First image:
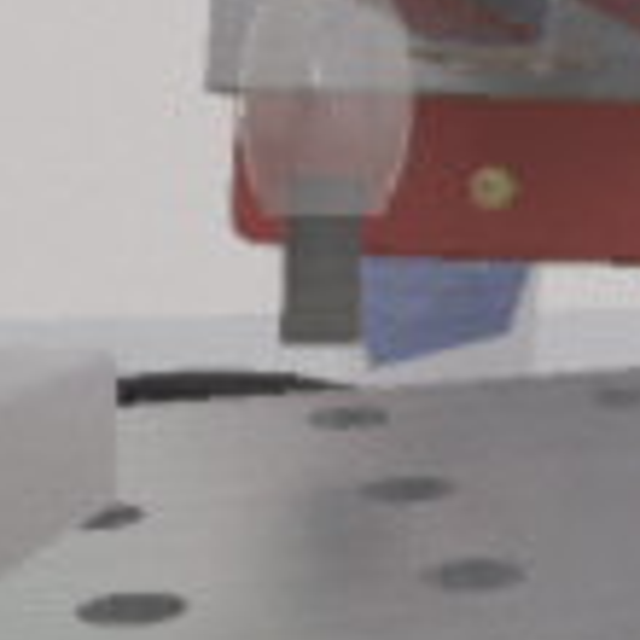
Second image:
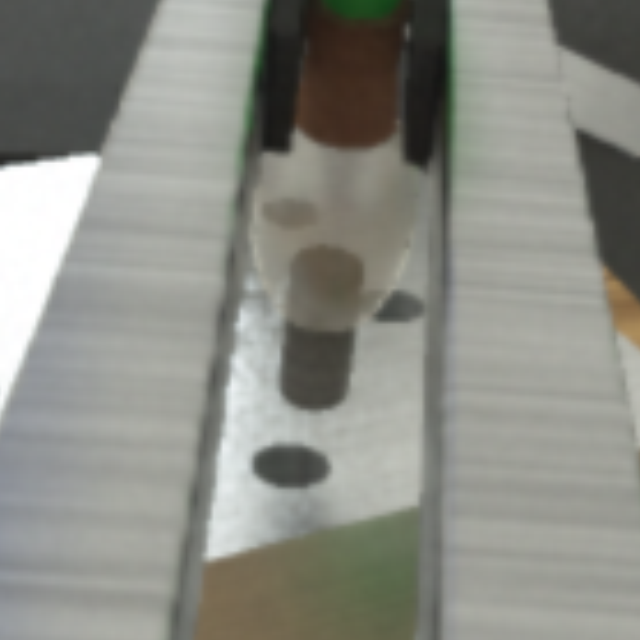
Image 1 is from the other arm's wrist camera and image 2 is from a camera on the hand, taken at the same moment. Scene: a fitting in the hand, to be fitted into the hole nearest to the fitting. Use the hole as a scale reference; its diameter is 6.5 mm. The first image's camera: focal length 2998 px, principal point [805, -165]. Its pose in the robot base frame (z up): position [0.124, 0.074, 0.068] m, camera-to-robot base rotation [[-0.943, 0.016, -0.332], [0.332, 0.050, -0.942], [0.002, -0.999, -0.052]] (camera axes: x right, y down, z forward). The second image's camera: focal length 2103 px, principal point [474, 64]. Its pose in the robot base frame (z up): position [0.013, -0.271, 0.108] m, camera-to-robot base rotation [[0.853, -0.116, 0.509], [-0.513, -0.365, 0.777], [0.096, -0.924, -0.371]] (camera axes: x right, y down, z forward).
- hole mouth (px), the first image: [348, 418]
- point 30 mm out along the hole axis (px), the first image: [345, 14]
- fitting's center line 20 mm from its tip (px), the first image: [326, 71]
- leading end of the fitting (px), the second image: [313, 388]
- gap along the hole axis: 5.9 mm
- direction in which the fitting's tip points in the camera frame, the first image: [0.00, 0.99, -0.14]
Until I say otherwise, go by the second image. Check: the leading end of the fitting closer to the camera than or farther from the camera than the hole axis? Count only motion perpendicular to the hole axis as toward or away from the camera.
farther
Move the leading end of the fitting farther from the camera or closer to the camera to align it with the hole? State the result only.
closer
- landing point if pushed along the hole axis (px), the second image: [308, 451]
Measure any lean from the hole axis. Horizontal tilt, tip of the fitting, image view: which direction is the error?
Left
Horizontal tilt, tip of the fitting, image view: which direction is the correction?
Right
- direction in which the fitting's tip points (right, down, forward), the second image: [-0.13, 0.83, 0.54]
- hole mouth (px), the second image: [290, 465]
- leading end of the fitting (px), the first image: [319, 345]
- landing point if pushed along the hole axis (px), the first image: [320, 425]
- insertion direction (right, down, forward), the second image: [-0.10, 0.92, 0.37]
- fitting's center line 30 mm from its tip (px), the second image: [349, 79]
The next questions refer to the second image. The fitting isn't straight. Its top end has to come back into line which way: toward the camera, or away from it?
away
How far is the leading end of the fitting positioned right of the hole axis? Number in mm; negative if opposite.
1.4
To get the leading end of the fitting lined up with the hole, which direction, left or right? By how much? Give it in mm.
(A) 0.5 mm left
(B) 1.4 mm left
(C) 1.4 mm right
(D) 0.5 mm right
B
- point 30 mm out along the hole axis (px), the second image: [315, 126]
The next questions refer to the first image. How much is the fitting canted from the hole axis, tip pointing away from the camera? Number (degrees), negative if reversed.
-11
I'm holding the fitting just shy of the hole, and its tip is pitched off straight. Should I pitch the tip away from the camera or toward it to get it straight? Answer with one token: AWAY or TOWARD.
AWAY
